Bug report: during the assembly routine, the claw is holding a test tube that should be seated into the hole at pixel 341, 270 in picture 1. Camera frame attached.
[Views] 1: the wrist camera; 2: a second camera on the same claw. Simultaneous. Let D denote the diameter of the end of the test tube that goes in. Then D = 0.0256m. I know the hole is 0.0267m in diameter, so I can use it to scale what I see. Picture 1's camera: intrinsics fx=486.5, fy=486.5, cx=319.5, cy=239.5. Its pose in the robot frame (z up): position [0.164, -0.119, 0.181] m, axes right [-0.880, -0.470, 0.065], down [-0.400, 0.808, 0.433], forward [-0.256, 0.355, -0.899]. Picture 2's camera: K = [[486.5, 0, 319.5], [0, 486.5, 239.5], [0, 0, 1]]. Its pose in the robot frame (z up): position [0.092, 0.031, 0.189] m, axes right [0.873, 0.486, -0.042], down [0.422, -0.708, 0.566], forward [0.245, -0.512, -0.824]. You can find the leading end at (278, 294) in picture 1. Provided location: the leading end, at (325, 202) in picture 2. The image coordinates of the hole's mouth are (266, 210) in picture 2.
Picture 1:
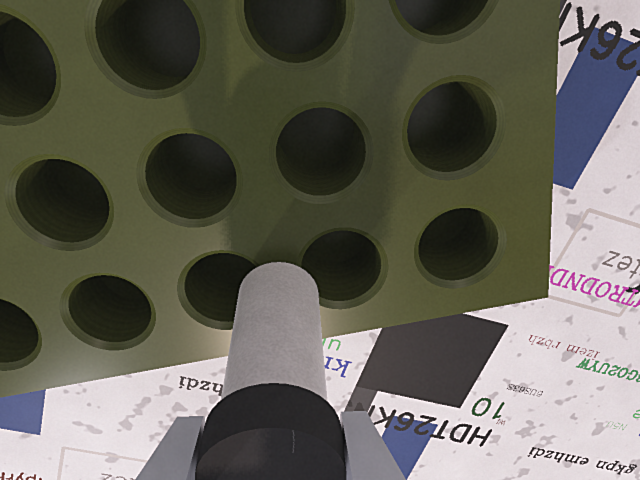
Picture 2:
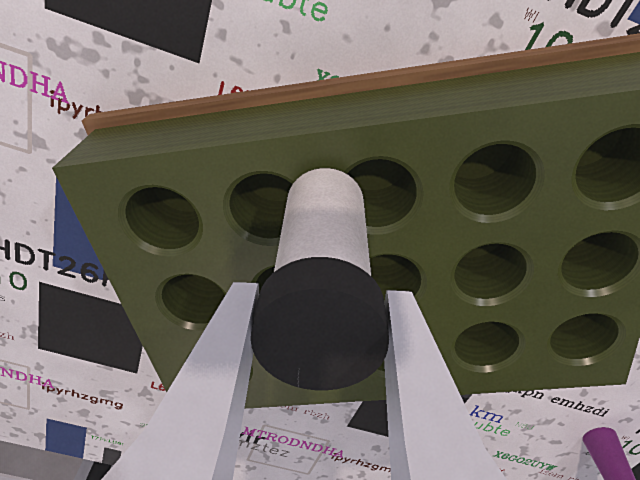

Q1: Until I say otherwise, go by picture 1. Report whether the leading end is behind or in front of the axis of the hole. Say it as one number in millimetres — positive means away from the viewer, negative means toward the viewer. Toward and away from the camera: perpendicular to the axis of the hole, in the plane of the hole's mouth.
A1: 4.8

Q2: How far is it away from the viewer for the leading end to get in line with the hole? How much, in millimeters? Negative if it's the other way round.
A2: -4.8

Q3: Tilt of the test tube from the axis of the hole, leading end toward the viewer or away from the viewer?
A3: toward

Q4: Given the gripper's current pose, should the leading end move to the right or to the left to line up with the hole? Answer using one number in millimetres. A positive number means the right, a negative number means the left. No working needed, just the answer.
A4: 21.2

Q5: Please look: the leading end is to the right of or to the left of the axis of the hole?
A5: left

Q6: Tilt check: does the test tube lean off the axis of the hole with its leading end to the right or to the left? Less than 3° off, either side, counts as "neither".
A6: neither
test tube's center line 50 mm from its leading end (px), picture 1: (274, 415)
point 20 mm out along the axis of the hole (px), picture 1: (349, 303)
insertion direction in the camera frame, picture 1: [-0.06, -0.43, 0.90]
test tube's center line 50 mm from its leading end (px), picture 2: (321, 295)
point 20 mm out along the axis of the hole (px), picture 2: (257, 242)
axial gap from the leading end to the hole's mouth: 3.6 mm
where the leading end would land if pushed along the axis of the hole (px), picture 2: (325, 196)
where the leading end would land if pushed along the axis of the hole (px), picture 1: (279, 288)

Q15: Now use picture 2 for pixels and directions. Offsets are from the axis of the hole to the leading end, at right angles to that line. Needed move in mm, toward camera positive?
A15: -9.4 mm

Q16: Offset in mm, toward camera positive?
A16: 9.4 mm
